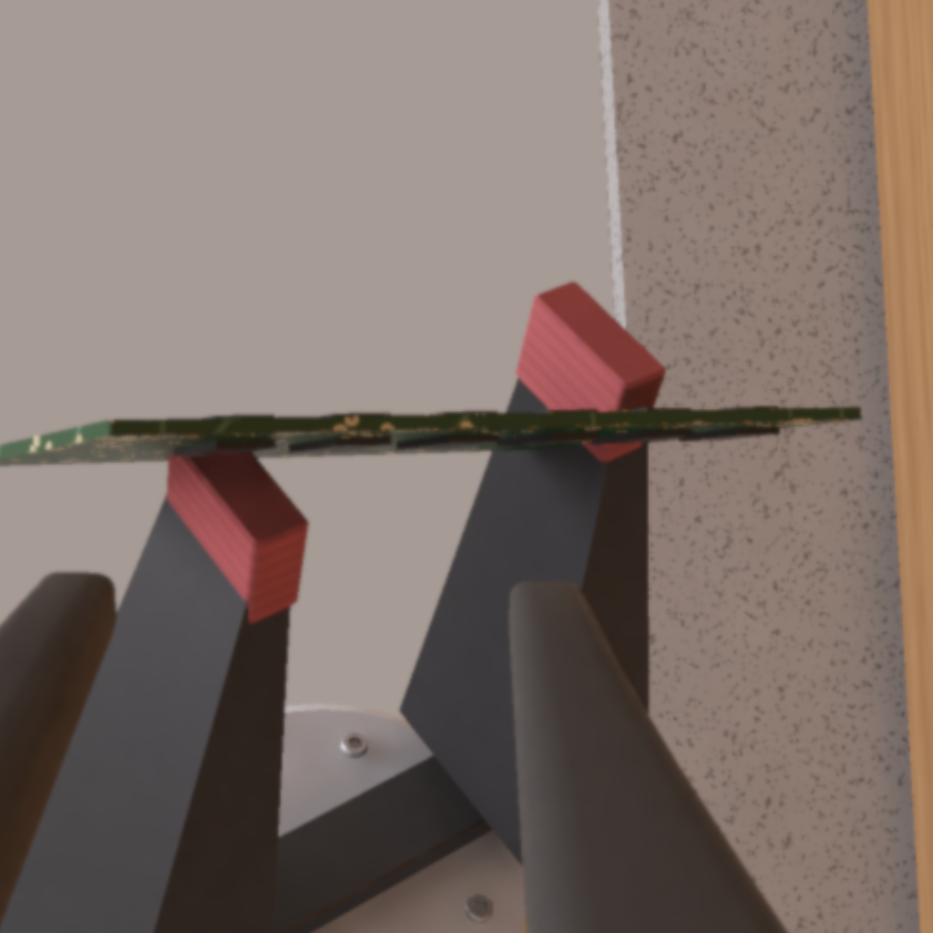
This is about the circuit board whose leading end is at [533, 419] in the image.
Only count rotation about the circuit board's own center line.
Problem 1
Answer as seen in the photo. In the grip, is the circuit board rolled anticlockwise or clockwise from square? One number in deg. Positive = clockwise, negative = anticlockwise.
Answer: 18
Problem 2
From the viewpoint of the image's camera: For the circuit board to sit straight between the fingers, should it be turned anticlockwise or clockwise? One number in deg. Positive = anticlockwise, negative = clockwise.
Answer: 18
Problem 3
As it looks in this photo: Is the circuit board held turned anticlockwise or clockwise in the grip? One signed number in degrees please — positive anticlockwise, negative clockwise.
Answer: -18
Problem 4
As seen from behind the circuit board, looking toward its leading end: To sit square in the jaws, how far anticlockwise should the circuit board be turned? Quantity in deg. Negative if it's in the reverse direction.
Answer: -18
